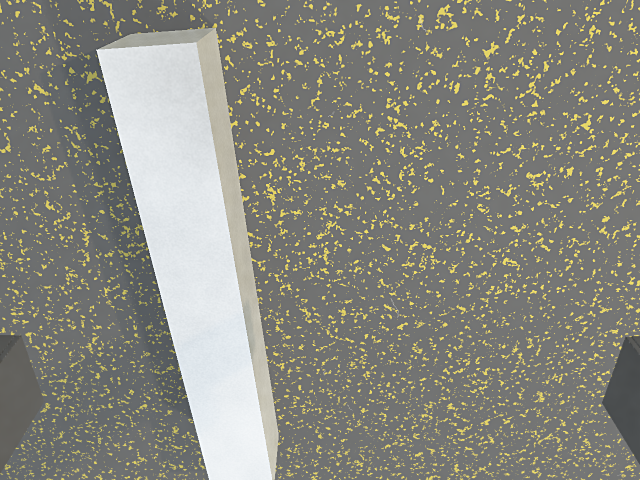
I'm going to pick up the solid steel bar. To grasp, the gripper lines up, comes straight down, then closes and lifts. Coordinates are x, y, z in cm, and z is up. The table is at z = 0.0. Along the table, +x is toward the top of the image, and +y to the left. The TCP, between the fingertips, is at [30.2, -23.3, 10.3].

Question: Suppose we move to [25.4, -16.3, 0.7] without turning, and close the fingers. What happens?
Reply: It's held firmly, and lifts cleanly.
